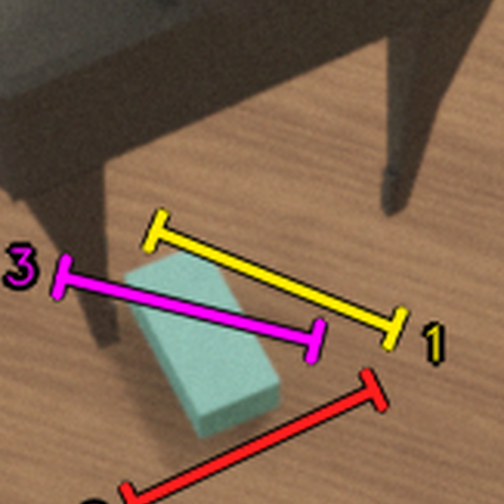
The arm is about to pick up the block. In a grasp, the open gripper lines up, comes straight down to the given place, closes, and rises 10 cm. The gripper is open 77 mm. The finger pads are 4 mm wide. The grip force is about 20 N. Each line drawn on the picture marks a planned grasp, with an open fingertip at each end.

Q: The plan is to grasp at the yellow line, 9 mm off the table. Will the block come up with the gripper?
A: No
